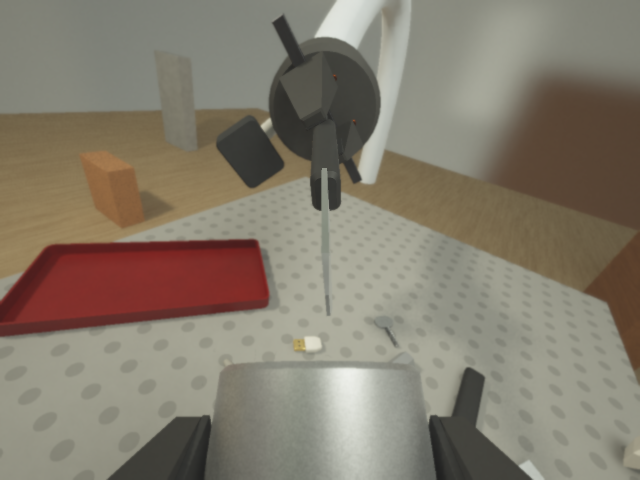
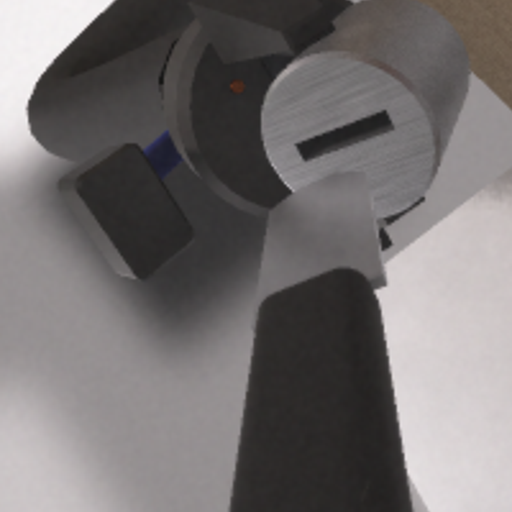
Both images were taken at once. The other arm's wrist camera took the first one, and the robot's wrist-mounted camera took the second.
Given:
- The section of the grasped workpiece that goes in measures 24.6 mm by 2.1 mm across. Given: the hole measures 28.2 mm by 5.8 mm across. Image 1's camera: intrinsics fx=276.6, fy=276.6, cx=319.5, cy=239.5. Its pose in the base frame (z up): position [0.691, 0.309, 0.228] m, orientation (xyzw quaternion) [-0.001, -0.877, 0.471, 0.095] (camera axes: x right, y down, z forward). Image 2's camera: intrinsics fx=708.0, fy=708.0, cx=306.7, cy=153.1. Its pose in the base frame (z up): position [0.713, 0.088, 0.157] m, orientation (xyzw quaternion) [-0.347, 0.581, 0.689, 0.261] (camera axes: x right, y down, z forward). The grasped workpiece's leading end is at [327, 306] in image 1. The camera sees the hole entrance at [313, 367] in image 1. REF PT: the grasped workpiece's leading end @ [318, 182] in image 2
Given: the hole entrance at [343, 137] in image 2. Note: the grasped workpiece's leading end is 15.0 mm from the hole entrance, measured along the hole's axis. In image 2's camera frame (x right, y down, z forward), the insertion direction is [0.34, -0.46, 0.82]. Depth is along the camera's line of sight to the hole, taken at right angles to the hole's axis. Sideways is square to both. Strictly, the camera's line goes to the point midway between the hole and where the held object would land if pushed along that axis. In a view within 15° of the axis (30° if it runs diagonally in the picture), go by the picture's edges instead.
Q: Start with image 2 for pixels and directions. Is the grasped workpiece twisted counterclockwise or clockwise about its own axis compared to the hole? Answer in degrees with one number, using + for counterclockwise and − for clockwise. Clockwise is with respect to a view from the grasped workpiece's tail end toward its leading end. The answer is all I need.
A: -4
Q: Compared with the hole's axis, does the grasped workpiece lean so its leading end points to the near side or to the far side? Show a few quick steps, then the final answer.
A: Leading end at [318, 182]
50 mm back along its center line: [318, 284]
If it were straight, that would be at [231, 314]
The difference has a component of 59.1 px to the near side
At about 3.83 px/mm, that's 59.1 / 3.83 = 15.4 mm
Its tail end leans asin(15.4 / 50) = 18° that way, so its leading end points to the far side
=> Far side
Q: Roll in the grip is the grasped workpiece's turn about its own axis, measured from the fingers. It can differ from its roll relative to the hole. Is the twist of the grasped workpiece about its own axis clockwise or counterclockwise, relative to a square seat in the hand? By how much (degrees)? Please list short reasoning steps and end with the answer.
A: Across its leading end, its midline runs from [300, 189] to [335, 174]
Square in the fingers, that would run from [299, 182] to [337, 182]
So it's rolled about 24° counterclockwise
=> Counterclockwise, 24 deg
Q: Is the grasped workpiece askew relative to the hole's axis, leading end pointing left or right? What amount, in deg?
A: Left, 12 deg
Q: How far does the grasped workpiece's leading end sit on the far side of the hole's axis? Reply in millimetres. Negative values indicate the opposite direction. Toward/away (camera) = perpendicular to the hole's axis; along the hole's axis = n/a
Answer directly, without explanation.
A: 5.5
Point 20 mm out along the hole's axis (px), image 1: [314, 292]
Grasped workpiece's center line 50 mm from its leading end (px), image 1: [326, 204]
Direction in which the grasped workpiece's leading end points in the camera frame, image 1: [-0.01, 0.65, -0.76]
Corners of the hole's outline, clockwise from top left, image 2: [294, 144], [385, 109], [395, 129], [304, 162]
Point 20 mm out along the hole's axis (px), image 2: [318, 174]
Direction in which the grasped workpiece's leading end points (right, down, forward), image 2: [0.01, -0.33, 0.94]
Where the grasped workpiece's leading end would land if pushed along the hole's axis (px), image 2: [336, 153]
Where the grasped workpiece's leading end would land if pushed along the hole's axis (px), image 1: [328, 366]
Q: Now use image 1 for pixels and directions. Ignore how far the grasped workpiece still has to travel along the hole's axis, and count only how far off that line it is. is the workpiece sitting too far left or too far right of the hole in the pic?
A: too far right
